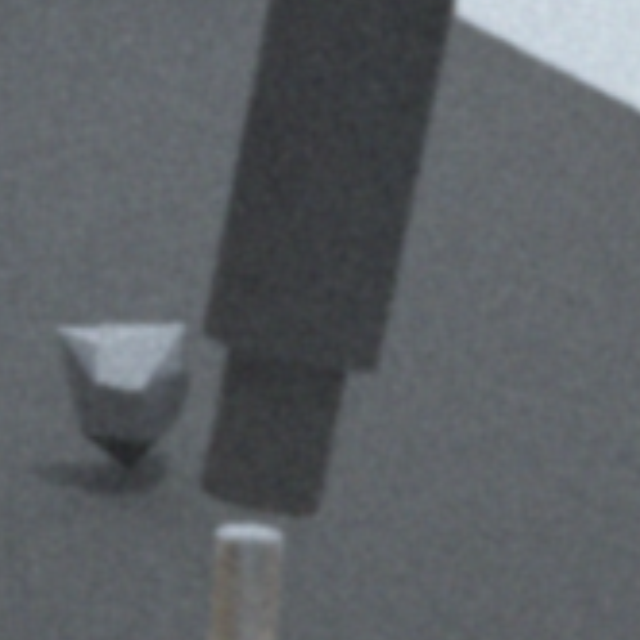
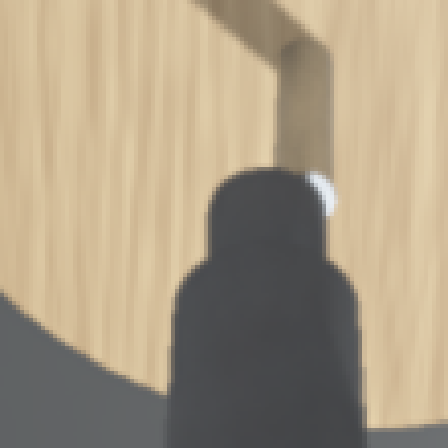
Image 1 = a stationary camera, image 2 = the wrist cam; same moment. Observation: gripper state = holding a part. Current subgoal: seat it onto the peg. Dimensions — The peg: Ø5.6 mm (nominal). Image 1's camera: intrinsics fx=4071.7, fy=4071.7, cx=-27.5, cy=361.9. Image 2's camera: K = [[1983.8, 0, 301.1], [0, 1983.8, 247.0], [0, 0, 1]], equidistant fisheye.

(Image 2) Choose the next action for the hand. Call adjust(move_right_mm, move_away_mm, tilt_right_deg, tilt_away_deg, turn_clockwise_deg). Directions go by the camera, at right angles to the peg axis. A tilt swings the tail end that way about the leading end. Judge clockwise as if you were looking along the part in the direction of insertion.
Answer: adjust(3.1, 0.7, -1, -9, 0)

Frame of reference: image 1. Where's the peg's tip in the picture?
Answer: (249, 534)

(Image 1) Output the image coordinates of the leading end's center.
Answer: (258, 501)

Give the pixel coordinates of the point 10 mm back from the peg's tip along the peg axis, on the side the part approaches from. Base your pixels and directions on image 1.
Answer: (256, 420)

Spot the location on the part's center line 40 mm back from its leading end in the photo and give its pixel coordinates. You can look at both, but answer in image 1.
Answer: (354, 37)

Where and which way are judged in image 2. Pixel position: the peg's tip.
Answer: (303, 200)

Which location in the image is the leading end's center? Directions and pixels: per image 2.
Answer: (266, 212)

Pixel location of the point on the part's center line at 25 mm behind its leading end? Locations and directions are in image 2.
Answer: (266, 416)

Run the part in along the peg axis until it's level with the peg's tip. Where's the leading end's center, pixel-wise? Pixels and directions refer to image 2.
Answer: (267, 192)

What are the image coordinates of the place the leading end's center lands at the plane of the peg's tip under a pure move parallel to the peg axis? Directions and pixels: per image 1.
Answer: (255, 543)

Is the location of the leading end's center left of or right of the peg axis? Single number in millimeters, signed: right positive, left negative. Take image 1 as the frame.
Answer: 0.6

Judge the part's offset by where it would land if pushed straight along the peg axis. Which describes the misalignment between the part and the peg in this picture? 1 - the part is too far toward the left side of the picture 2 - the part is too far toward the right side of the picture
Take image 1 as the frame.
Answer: 2
